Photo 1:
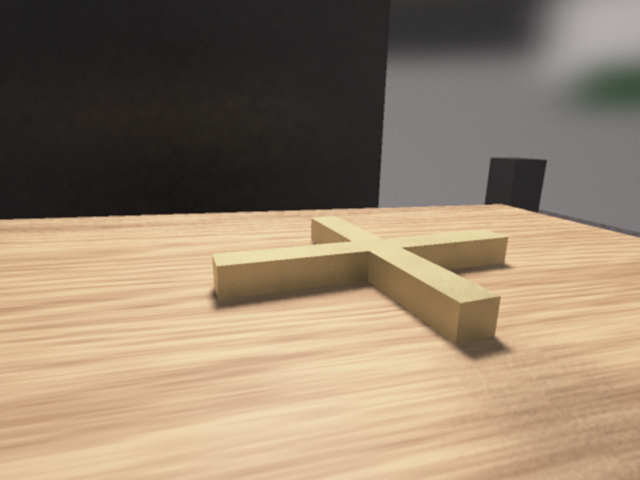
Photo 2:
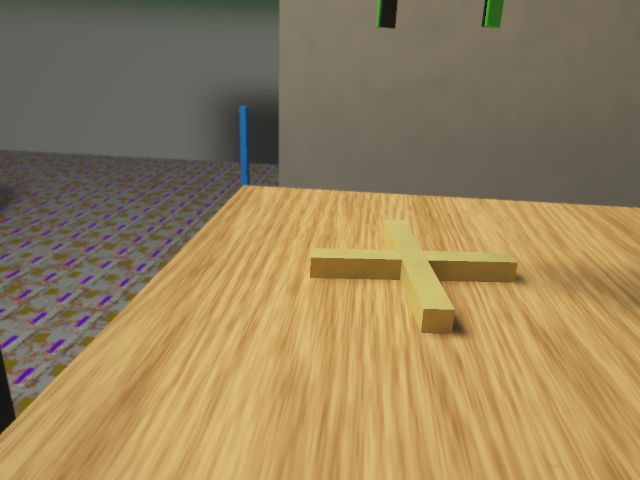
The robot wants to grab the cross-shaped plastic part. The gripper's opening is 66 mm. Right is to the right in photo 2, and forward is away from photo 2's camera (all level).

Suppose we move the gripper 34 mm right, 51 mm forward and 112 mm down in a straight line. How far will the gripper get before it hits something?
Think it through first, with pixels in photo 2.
Path of the gripper's tip: [434, 27] to [448, 191]
Height above the table: 157 mm to 45 mm
Nothing is in the way.
Answer: All the way
